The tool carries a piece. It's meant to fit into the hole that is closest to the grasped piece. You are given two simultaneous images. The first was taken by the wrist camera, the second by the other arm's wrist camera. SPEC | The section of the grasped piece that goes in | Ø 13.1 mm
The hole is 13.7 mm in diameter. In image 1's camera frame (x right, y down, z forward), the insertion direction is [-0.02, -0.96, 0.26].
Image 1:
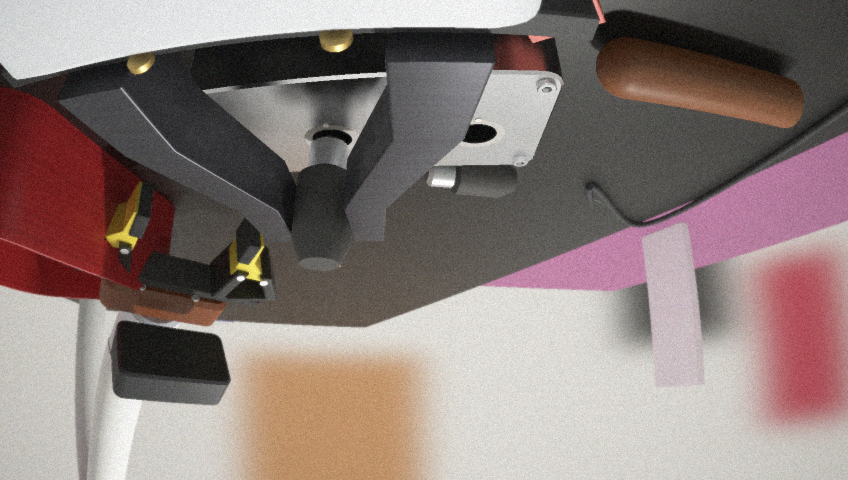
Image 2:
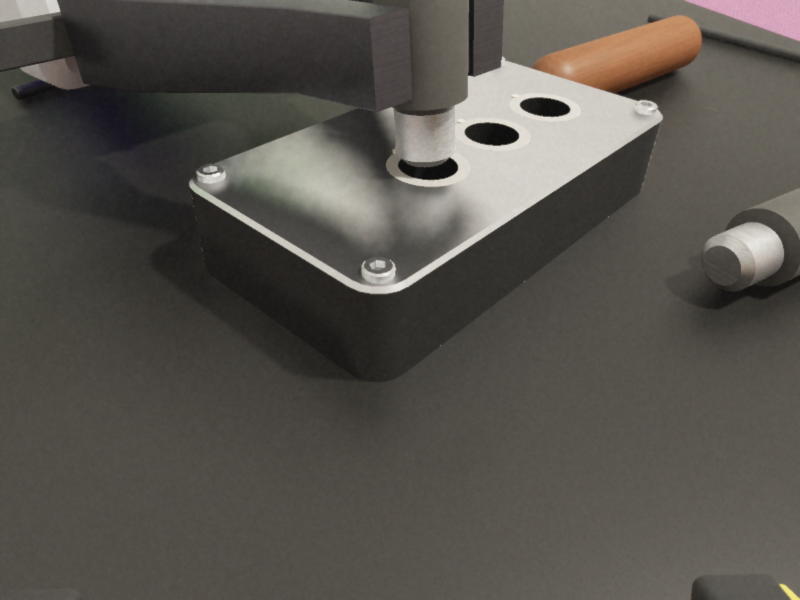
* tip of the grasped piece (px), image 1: (329, 143)
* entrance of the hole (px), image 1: (332, 138)
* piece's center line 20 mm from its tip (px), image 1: (324, 195)
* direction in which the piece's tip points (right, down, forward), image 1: [-0.02, -0.93, 0.37]
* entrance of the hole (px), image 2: (428, 165)
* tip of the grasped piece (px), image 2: (425, 159)
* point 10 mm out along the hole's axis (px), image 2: (430, 123)
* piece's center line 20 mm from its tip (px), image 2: (423, 67)
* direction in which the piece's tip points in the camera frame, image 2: [0.05, 0.83, 0.56]
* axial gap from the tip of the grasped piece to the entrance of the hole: 2 mm
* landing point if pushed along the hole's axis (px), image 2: (425, 166)
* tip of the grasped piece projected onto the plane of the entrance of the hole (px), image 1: (330, 138)
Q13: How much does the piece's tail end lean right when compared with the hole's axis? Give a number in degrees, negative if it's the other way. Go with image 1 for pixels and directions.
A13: -1
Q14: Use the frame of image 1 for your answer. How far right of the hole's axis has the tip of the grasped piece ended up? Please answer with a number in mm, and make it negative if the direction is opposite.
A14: -1
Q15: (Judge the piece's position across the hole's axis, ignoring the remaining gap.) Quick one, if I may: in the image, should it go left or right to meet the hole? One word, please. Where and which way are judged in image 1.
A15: right
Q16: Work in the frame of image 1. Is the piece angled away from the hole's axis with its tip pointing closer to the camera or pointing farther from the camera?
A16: farther
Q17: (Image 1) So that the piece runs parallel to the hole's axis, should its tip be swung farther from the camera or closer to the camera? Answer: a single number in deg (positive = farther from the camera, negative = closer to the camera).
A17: -6
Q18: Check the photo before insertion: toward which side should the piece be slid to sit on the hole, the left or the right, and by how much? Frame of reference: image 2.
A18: The right, 1 mm
